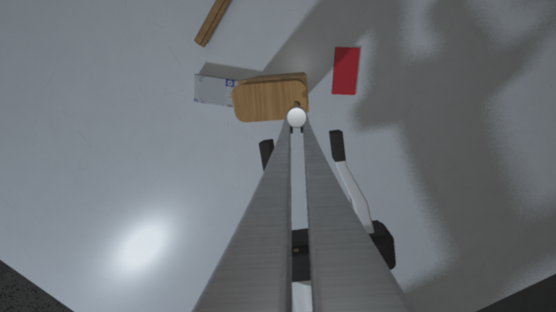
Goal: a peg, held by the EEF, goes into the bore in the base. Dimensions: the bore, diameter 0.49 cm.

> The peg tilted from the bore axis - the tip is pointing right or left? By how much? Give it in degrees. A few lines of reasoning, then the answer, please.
Tip at (295, 105)
50 mm back along its center line: (296, 115)
If it were straight, that would be at (294, 119)
The difference has a component of 2.2 px right
At about 1.98 px/mm, that's 2.2 / 1.98 = 1.1 mm
Its rear end leans asin(1.1 / 50) = 1° that way, so its tip points left
Answer: left, 1 degree

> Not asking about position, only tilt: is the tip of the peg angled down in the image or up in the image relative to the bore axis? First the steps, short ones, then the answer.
Tip at (295, 105)
50 mm back along its center line: (296, 115)
If it were straight, that would be at (294, 119)
The difference has a component of 4.8 px up in the image
At about 1.97 px/mm, that's 4.8 / 1.97 = 2.4 mm
Its rear end leans asin(2.4 / 50) = 3° that way, so its tip points down in the image
Answer: down

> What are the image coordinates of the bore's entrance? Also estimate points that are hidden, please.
(296, 104)

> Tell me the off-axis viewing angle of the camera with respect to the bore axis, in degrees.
8 degrees

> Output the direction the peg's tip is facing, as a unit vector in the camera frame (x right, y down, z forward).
[-0.03, -0.30, 0.95]

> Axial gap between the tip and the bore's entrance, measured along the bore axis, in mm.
Unclear from nearly end-on: roughly 2 to 22 mm. A side view would help.

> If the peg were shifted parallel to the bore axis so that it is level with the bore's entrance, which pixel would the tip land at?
(295, 104)

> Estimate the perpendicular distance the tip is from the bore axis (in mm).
0.8 mm
